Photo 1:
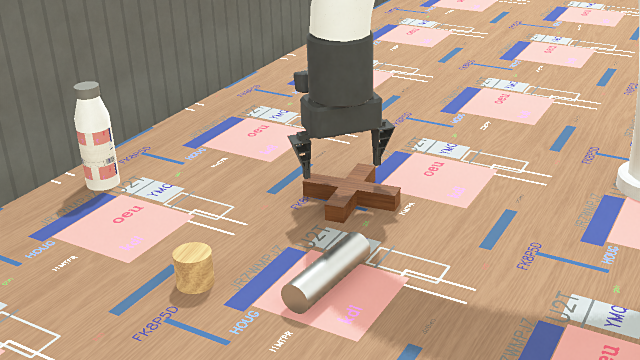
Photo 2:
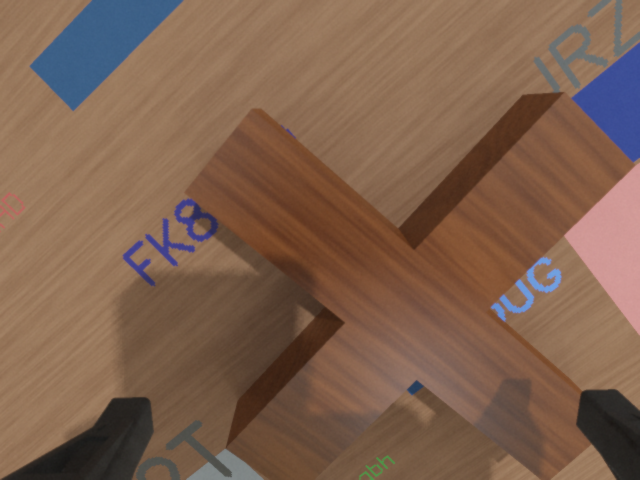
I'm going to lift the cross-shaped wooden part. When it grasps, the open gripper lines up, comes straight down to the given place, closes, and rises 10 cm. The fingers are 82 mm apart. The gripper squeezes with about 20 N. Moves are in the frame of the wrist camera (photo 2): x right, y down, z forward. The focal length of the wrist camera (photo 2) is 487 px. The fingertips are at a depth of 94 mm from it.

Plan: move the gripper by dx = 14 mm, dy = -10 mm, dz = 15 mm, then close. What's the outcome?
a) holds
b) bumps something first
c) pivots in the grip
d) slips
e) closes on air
e

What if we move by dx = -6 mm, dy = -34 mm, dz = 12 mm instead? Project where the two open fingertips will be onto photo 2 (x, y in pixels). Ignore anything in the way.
(144, 236) and (519, 232)
